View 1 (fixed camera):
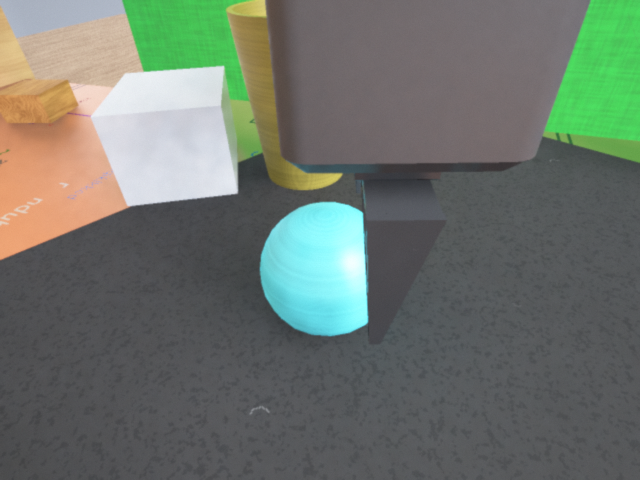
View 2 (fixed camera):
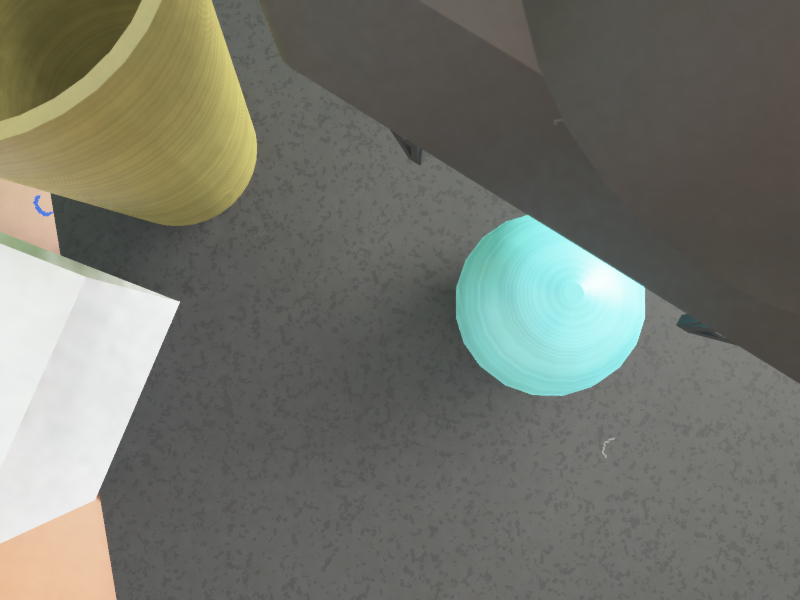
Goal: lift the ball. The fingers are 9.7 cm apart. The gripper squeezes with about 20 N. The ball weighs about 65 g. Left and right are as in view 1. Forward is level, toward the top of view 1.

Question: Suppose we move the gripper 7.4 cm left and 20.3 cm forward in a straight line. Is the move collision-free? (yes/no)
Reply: no
